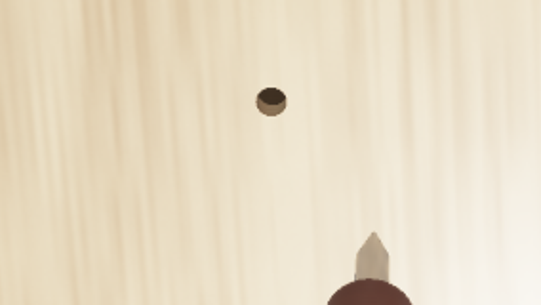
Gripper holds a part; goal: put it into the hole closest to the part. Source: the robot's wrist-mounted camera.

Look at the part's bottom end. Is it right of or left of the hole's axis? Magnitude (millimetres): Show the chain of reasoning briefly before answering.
Tip at (373, 233), hole at (271, 101)
Gap along the axis ≈ 33.1 mm
Pushed straight in, it lands at (373, 108)
Its miss has a component of 102.0 px right
Scale that way ≈ 7.96 px/mm
Offset = 102.0 / 7.96 = 12.8 mm
Answer: Right, 12.8 mm
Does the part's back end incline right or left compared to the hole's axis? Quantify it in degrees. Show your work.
Tip at (373, 233)
10 mm back along its center line: (371, 281)
If it were straight, that would be at (374, 279)
The difference has a component of 2.4 px left
At about 9.64 px/mm, that's 2.4 / 9.64 = 0.2 mm
Its back end leans asin(0.2 / 10) = 1° that way, so its tip points right
Answer: Left, 1 deg
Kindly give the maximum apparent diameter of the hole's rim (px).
31 px
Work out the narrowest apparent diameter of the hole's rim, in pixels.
29 px
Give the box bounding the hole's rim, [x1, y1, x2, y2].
[255, 87, 286, 116]
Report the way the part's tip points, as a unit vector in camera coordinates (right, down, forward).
[0.04, -0.26, 0.97]
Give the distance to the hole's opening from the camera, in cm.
24.5 cm
